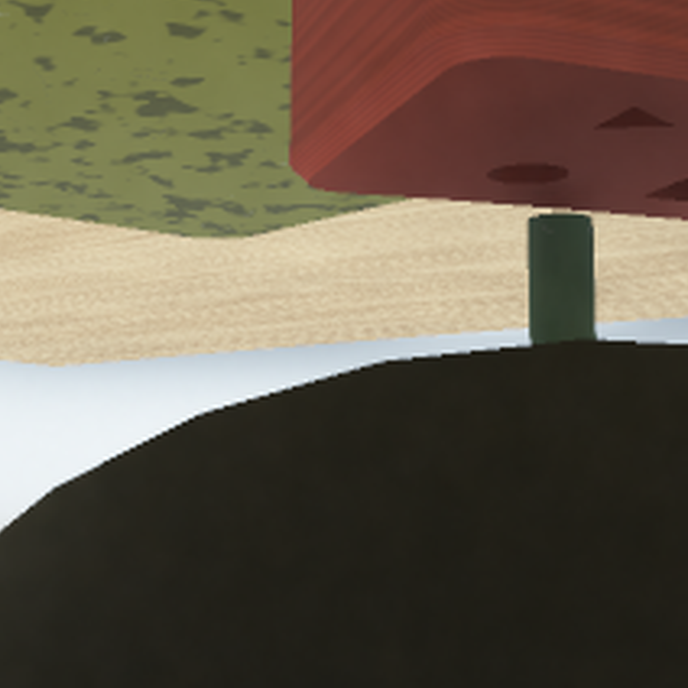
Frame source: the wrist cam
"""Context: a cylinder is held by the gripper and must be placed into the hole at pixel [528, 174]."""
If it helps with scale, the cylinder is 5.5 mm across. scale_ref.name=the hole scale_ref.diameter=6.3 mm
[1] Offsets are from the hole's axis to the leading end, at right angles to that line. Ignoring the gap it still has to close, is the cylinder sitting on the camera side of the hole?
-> No
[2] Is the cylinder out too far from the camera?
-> Yes
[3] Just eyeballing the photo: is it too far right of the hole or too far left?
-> It's too far right.
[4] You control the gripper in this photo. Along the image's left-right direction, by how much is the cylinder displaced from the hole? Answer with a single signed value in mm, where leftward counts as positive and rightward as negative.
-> -2 mm
